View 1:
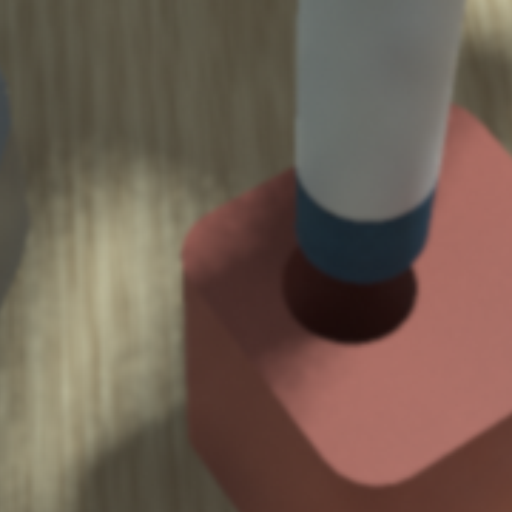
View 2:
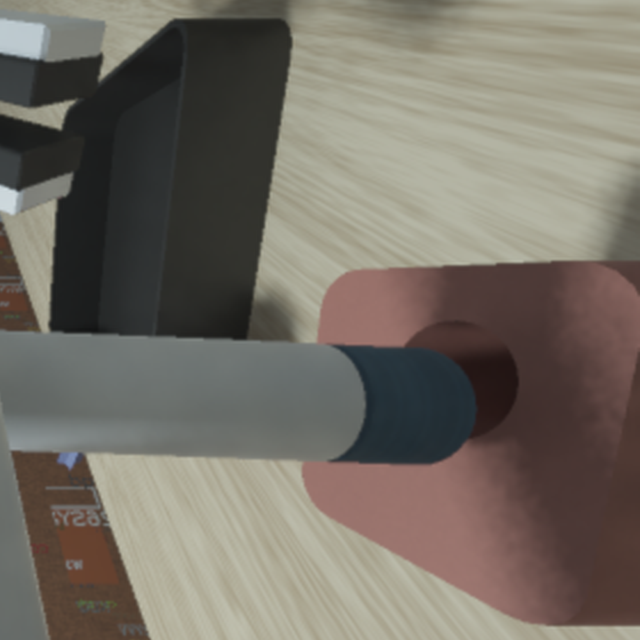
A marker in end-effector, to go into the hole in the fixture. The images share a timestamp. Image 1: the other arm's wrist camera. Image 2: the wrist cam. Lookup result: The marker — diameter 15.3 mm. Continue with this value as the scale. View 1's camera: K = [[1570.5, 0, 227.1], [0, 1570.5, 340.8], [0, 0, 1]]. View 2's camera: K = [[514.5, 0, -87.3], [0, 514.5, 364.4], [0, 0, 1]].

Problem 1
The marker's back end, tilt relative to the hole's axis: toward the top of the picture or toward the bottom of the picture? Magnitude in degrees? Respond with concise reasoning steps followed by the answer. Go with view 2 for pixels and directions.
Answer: Leading end at (418, 406)
50 mm back along its center line: (37, 391)
If it were straight, that would be at (36, 406)
The difference has a component of 14.9 px toward the top of the picture
At about 7.71 px/mm, that's 14.9 / 7.71 = 1.9 mm
Its back end leans asin(1.9 / 50) = 2° that way, so its leading end points toward the bottom of the picture
So: up, 2°
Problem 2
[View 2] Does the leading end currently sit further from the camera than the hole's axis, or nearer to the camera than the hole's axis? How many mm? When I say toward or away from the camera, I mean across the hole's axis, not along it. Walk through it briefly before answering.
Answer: View 2: leading end at (418, 406), hole at (448, 379)
View 1: leading end at (361, 228), hole at (349, 285)
Let g be the gap along the axis, d the offset away from view 2's camera, and s the offset downward in view 2
s ≈ 3.5 mm
In view 2 it looks 2.8 mm out along the axis: 0.69 g + 0.72 d - 0.02 s = 2.8
In view 1 it looks 6.6 mm out along the axis: 0.51 g - 0.5 d + 0.7 s = 6.6
Solving: g = 6.2 mm, d = -2.0 mm
So: nearer, 2.0 mm
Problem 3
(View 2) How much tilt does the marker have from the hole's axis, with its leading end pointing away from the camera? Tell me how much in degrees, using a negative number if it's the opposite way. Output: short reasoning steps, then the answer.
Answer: If it were straight, the marker would be seen about 46° from end-on
It's seen about 45° from end-on
Its back end leans 46 - 45 = 1° nearer to the camera, so its leading end points further from the camera
So: +1
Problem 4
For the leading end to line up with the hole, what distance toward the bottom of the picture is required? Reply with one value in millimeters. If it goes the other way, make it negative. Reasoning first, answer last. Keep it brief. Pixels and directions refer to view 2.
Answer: Leading end at (418, 406), hole at (448, 379)
Gap along the axis ≈ 6.1 mm
Pushed straight in, it lands at (465, 406)
Its miss has a component of 26.3 px toward the bottom of the picture
Scale that way ≈ 7.55 px/mm
Offset = 26.3 / 7.55 = 3.5 mm
So: -3.5
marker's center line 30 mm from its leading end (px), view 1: (375, 67)
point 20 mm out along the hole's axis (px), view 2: (300, 379)
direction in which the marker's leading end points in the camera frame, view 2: [1.00, 0.04, 0.01]
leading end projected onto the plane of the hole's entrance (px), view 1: (357, 257)
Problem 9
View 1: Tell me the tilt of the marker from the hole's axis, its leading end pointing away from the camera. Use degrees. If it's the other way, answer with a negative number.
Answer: +1
